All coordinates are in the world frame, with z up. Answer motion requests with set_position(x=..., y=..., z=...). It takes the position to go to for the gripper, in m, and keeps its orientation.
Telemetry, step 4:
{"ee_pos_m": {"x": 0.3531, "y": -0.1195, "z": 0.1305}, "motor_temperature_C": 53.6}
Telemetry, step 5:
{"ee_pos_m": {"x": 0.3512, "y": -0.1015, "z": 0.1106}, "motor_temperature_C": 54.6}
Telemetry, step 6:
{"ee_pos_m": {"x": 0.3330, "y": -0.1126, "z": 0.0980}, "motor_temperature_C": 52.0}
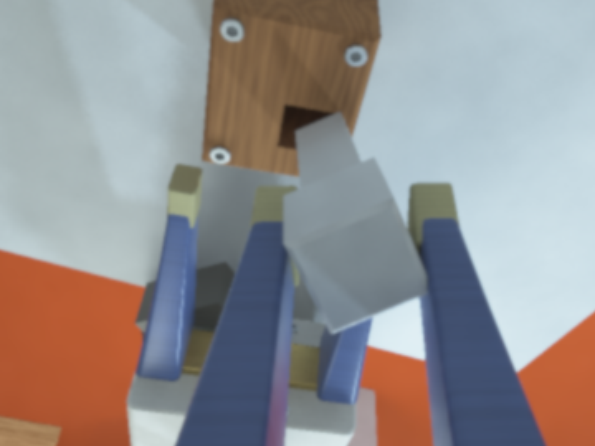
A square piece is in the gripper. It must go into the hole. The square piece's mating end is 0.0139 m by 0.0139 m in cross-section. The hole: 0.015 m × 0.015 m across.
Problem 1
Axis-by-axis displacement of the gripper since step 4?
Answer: {"x": -0.0201, "y": 0.0069, "z": -0.0325}
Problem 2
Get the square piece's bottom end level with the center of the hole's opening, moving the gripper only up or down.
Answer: set_position(x=0.3330, y=-0.1126, z=0.0942)
